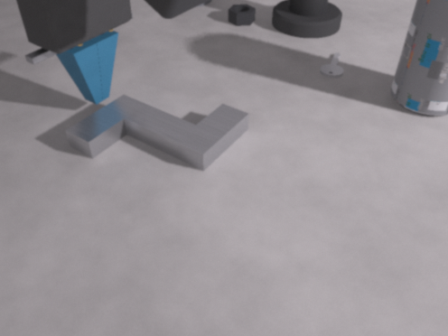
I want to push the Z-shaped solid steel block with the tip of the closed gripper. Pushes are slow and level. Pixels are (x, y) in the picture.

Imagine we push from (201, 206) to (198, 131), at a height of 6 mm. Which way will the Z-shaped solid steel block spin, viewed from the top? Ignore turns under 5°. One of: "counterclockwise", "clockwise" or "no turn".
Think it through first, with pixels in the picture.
In the picture, it goes mostly up.
The center of mass is at (160, 129).
The push's line passes right of the center of mass.
Pushing up, right of the center of mass, turns it counterclockwise.
Answer: counterclockwise
